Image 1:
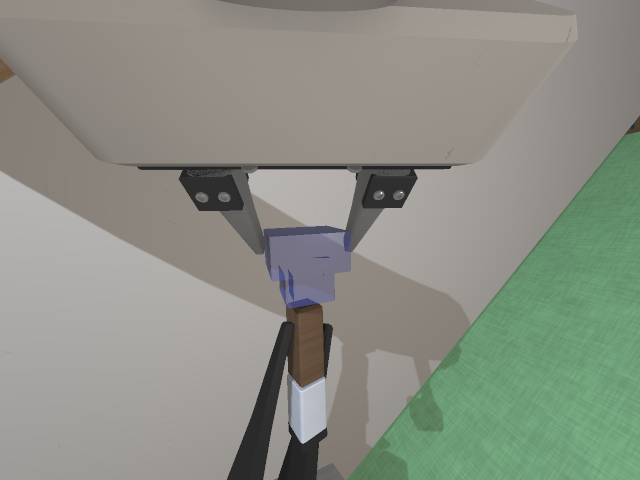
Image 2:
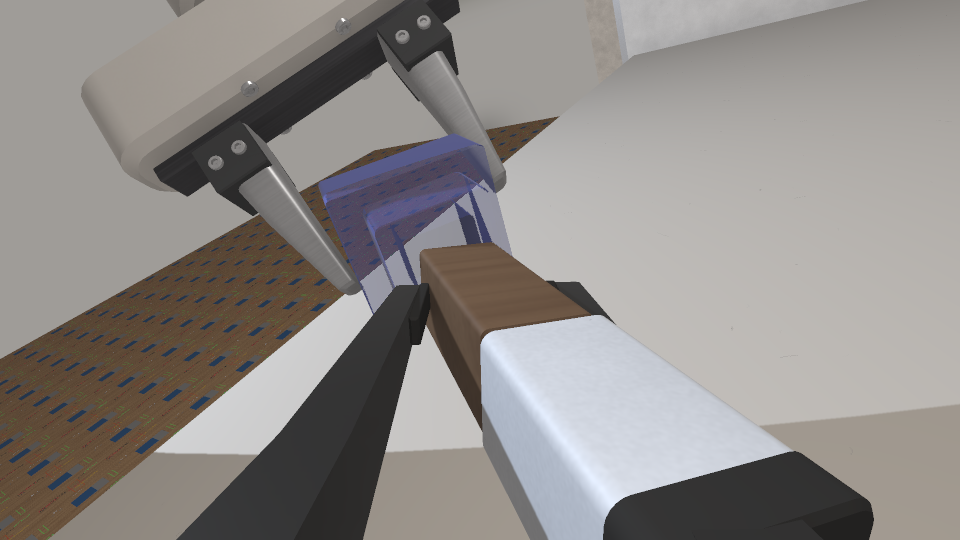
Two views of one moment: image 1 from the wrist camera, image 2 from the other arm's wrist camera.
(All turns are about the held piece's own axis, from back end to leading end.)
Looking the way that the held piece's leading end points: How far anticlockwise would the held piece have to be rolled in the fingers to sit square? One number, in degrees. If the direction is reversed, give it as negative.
-15

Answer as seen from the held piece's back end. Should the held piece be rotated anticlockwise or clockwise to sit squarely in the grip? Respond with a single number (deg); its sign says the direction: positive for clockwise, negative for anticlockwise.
15
